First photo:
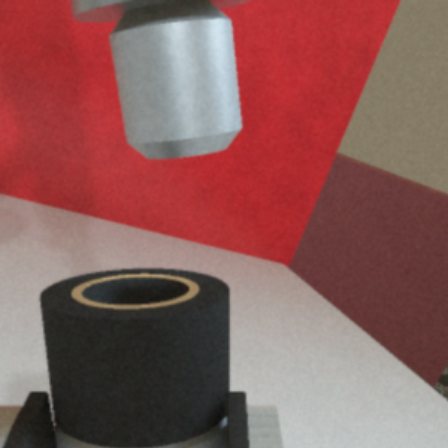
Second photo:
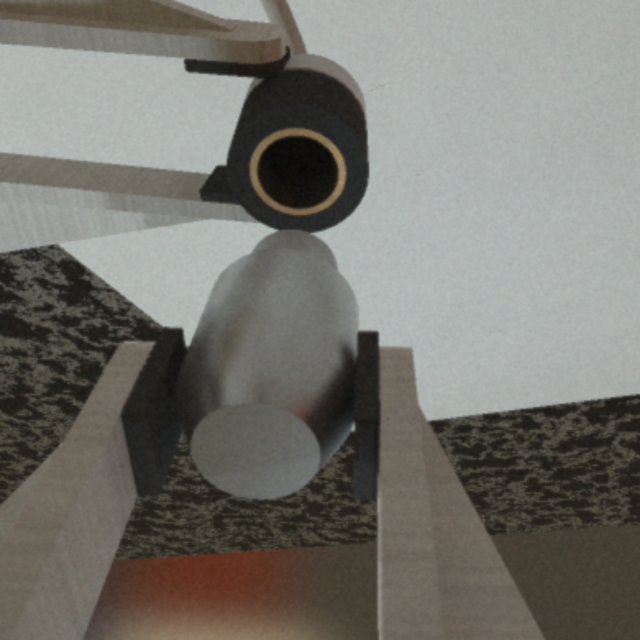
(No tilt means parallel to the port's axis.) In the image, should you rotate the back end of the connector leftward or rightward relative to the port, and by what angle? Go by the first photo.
Rightward, 7°
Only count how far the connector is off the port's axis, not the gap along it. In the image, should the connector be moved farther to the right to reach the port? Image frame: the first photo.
No
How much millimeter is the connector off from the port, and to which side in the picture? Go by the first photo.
6 mm to the right
